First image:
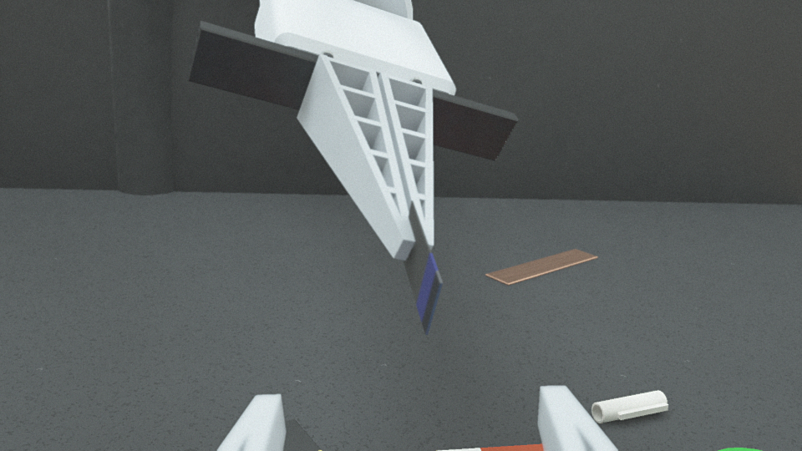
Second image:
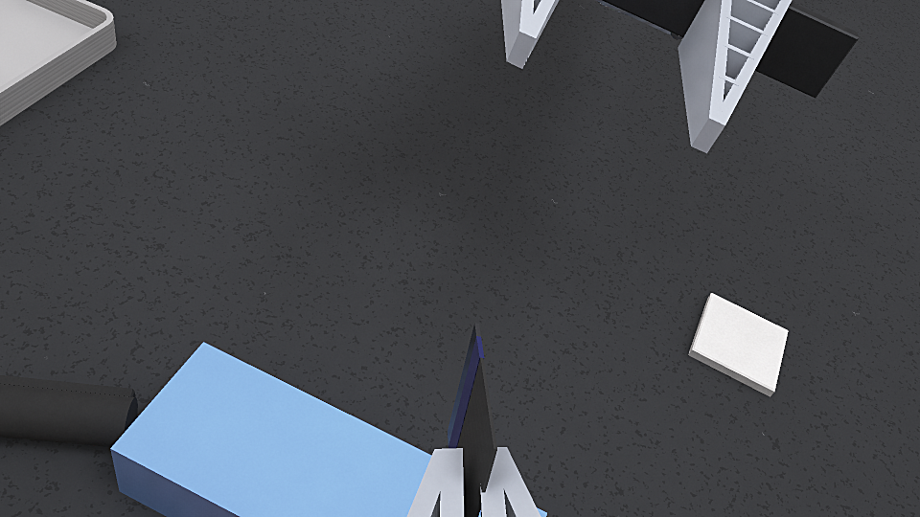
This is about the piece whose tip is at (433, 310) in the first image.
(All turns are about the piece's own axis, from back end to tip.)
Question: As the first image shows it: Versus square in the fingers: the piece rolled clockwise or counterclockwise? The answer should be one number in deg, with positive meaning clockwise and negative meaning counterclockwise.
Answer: -14

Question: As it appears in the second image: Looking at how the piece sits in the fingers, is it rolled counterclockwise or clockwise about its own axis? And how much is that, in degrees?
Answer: Clockwise, 14 deg

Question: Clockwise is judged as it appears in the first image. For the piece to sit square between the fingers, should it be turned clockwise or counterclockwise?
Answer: Clockwise

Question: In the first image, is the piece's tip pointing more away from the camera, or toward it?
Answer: Toward

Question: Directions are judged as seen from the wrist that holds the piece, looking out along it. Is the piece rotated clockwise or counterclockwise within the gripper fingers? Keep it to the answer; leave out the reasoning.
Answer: Clockwise
